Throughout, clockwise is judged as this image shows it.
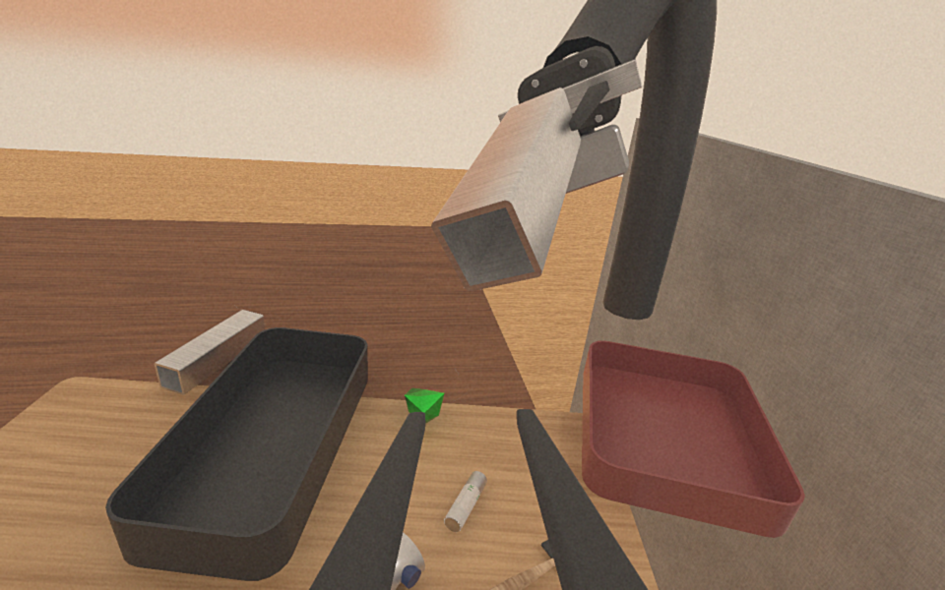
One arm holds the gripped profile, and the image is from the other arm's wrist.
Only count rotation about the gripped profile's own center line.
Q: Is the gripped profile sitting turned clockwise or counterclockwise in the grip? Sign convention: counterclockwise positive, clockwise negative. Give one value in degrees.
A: 1
